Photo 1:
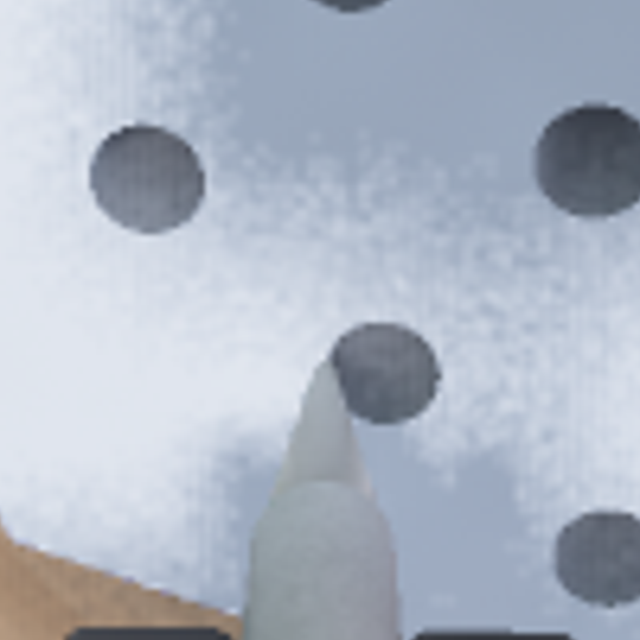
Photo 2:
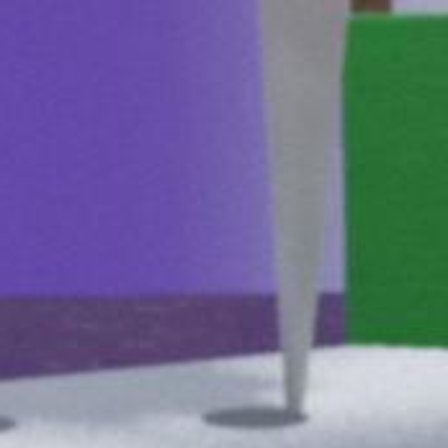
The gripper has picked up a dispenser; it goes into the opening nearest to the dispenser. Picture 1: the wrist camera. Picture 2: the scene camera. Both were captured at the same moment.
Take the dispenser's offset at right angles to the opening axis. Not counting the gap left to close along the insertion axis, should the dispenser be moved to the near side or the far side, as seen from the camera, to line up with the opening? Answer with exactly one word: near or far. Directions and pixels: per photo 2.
near
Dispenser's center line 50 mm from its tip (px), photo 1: (322, 526)
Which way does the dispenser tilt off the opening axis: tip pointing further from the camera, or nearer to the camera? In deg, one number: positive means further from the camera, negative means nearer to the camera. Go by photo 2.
11
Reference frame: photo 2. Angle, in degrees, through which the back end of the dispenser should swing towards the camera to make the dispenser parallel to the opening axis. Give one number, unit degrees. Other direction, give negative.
-11
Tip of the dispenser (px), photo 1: (324, 370)
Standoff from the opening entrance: 0.4 mm
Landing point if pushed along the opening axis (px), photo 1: (324, 369)
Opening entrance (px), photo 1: (382, 373)
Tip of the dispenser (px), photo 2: (294, 407)
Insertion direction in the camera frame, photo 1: [0.14, -0.41, 0.90]
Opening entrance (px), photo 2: (255, 418)
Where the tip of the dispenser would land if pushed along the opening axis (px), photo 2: (295, 410)
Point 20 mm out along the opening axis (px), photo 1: (364, 457)
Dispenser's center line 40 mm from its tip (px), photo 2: (301, 70)
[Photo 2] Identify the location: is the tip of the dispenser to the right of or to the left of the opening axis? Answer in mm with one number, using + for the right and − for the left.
4.5
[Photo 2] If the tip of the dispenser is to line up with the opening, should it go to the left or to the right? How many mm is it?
Left, 4.5 mm
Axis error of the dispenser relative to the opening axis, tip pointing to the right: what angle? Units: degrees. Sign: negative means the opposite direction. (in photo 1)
-4
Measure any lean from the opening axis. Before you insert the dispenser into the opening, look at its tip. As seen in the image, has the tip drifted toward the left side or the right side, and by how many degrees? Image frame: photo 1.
The left side, 4 degrees
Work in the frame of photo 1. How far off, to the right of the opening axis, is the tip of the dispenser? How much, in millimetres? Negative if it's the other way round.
-6.2
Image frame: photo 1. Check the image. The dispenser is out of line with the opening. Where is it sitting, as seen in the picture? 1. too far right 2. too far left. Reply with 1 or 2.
2
